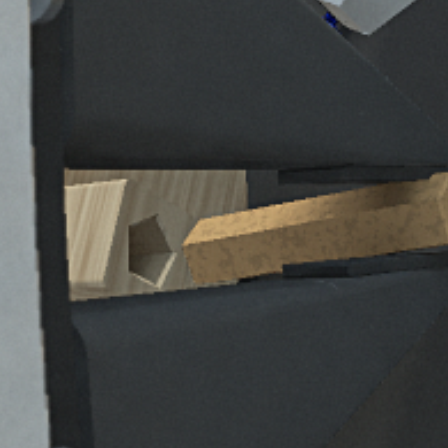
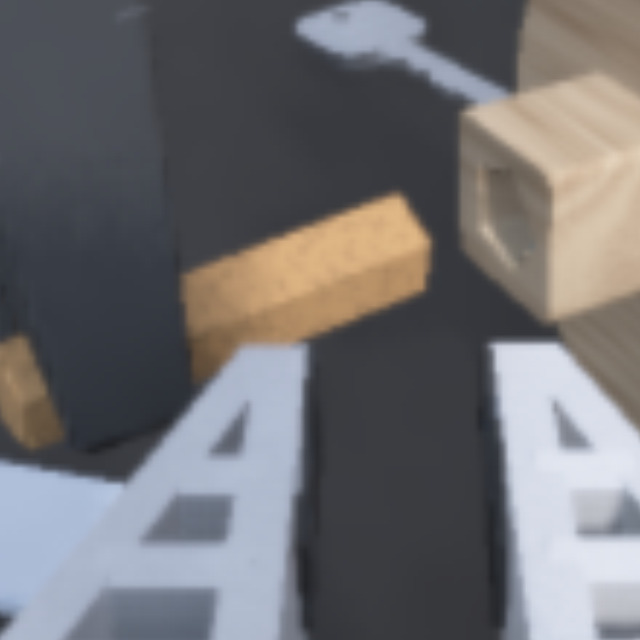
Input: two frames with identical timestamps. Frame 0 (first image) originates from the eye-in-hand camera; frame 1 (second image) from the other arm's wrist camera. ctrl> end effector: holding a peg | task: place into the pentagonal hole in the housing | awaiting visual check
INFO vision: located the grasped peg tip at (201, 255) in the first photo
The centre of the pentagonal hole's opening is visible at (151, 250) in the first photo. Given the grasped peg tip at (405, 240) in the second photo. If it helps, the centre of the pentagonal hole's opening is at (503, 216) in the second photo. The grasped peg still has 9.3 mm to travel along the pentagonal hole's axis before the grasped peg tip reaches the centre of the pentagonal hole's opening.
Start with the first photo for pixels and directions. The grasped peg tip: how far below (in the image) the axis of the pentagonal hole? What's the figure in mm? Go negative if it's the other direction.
1.1
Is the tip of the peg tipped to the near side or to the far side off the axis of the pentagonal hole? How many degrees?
2.7° to the near side
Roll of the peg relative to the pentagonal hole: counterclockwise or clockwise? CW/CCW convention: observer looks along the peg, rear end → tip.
counterclockwise
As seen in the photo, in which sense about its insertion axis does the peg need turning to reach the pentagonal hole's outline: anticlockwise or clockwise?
clockwise
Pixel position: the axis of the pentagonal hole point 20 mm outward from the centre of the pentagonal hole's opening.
(267, 242)
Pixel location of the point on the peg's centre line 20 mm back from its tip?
(329, 232)
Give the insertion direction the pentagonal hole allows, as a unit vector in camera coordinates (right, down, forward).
[-0.86, 0.07, 0.50]
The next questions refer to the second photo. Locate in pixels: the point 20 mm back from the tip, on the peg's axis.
(204, 319)
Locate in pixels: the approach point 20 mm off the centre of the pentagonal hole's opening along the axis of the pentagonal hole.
(301, 280)
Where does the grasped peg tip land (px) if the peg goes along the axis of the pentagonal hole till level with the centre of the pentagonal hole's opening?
(497, 211)
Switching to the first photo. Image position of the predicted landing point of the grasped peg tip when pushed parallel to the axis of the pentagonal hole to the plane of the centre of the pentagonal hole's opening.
(149, 258)
